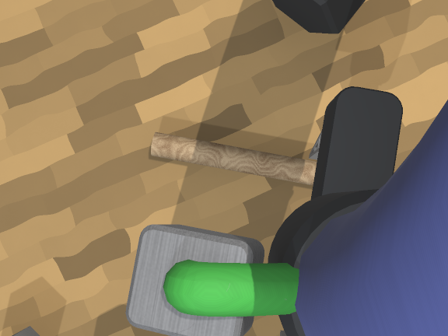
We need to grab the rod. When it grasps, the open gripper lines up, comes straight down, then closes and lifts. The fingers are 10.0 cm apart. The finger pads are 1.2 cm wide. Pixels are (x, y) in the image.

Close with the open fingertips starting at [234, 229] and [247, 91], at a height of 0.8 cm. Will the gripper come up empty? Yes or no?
No
